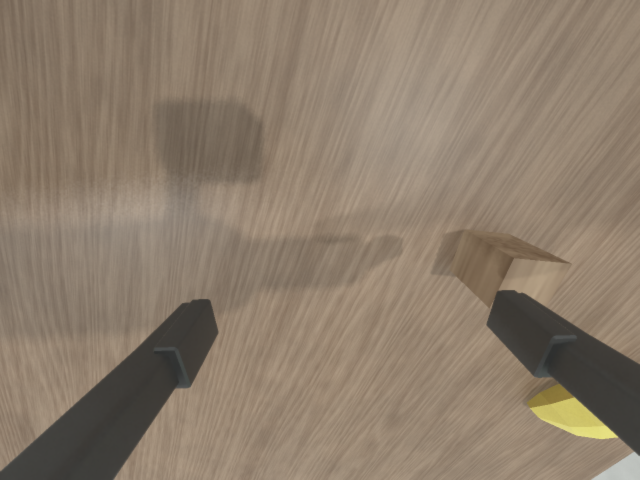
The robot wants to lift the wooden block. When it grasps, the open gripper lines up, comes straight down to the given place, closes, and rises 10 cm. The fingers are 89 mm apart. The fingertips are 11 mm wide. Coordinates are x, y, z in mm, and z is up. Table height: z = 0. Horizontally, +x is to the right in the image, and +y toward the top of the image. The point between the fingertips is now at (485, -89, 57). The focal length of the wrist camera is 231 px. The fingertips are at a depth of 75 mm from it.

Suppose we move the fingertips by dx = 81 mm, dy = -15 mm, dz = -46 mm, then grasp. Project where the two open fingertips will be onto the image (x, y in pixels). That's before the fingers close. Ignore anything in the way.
(407, 277) and (573, 272)

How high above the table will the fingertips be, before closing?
11 mm

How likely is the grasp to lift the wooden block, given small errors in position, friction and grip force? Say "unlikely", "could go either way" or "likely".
likely

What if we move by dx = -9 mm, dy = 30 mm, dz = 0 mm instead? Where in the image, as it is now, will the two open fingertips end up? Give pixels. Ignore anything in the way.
(163, 229) and (489, 219)

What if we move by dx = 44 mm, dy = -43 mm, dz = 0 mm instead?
(346, 401) and (569, 395)

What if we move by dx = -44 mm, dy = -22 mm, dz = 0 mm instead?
(103, 365) and (352, 358)

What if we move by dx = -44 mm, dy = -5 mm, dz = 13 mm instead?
(40, 362) and (358, 352)

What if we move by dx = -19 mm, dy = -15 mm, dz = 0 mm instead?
(169, 350) and (425, 342)

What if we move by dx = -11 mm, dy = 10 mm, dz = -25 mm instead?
(208, 252) and (427, 246)
